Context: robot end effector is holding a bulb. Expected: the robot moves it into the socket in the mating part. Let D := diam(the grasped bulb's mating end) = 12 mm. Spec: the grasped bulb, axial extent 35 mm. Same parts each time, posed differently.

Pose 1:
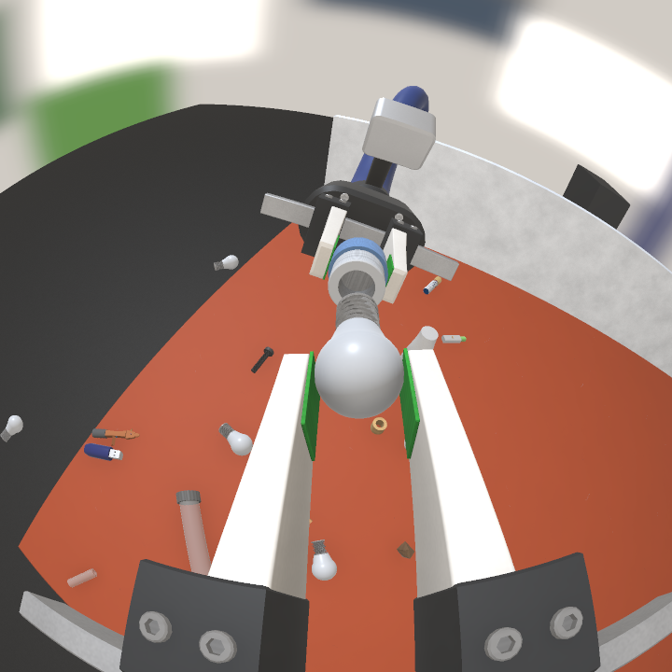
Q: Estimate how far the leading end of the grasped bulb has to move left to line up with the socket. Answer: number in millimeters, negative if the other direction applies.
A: 1

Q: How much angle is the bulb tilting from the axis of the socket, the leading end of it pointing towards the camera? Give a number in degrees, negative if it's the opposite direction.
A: 8
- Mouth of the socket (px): x=356, y=287

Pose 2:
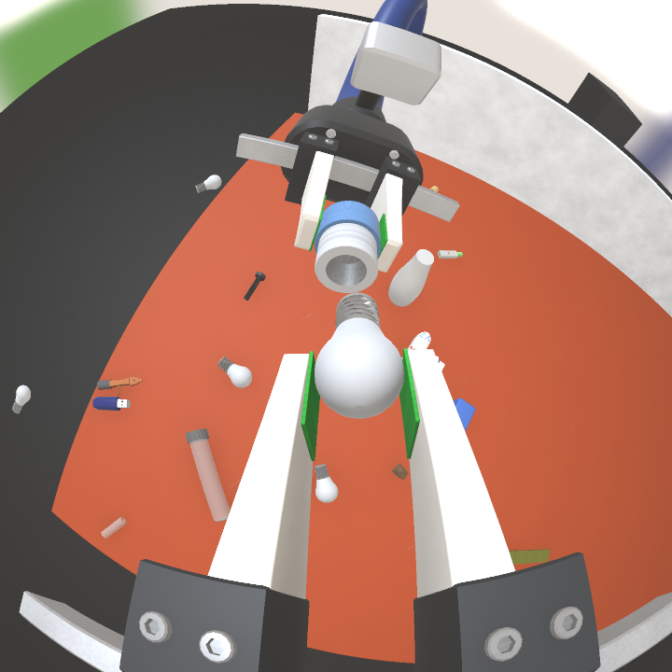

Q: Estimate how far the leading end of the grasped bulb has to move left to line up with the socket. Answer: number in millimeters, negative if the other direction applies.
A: 4

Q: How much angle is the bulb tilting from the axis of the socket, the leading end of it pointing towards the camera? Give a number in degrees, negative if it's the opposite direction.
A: -11
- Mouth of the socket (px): x=346, y=271

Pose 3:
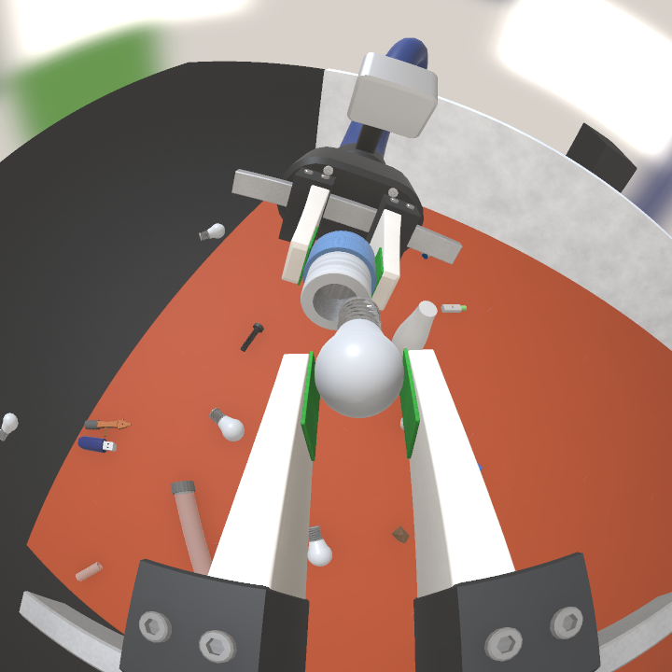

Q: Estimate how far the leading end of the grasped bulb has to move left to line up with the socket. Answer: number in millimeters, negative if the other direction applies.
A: 7

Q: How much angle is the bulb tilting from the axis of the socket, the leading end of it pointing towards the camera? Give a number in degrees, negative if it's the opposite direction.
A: -4
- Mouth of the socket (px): x=335, y=303

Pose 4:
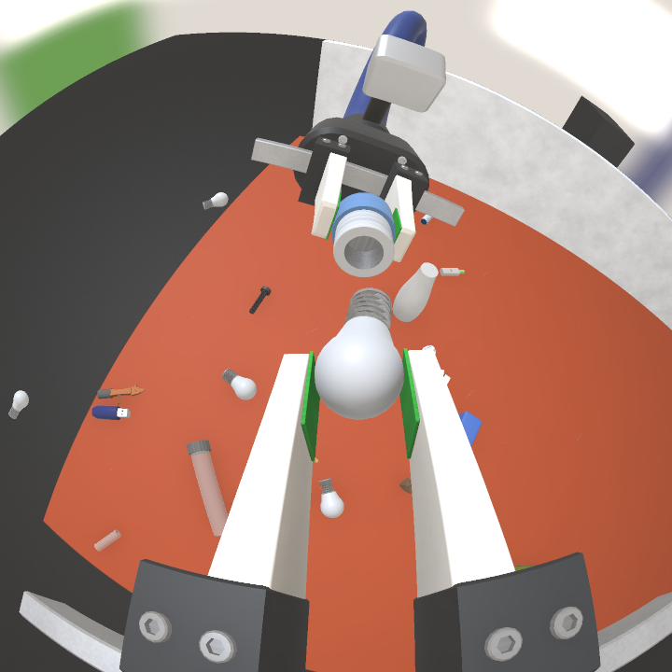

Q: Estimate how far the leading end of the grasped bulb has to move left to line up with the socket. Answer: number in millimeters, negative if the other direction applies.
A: 2
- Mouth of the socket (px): x=363, y=253
